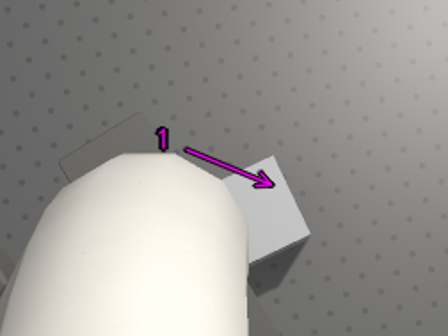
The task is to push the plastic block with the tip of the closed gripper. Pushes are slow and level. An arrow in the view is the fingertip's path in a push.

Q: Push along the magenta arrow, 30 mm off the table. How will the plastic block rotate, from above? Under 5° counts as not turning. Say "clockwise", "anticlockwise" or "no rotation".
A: clockwise

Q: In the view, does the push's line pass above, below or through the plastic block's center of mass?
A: Above it

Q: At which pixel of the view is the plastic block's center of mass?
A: (259, 213)

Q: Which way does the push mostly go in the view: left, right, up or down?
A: right

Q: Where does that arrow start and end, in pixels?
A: From (186, 149) to (271, 184)
